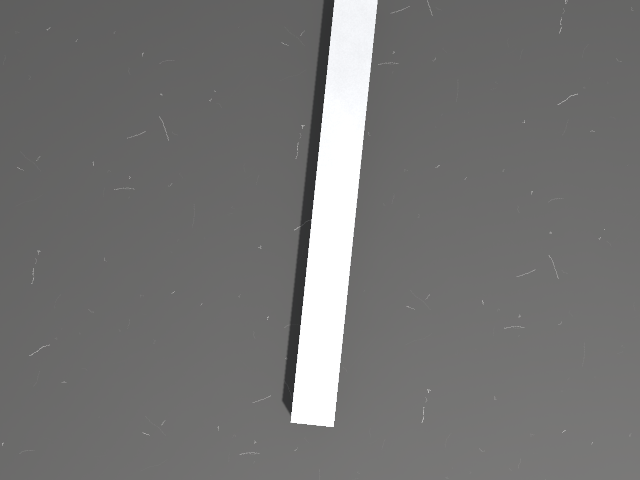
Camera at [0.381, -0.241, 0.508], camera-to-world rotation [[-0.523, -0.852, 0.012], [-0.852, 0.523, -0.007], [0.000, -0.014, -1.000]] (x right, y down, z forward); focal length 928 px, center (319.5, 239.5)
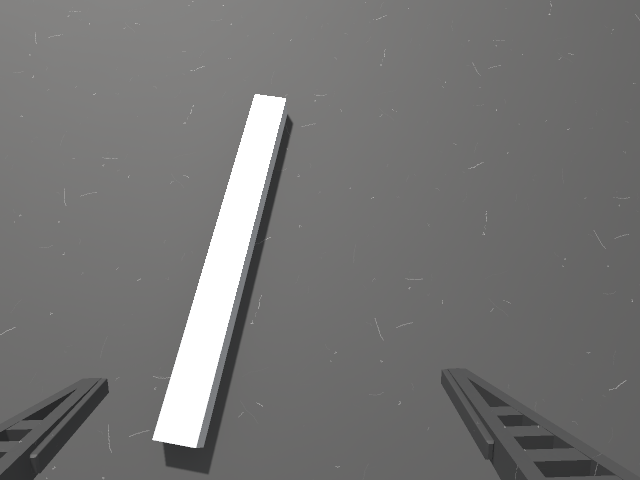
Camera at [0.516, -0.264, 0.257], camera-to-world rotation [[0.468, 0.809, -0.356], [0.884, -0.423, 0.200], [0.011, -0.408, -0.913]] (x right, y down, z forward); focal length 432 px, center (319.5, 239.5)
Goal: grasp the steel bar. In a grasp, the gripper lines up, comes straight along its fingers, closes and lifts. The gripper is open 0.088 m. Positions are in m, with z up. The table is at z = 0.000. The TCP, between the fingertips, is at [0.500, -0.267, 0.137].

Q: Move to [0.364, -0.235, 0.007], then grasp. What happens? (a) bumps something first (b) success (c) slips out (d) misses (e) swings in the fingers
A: e

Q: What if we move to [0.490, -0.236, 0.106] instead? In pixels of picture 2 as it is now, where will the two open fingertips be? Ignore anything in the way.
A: [225, 324] and [473, 318]
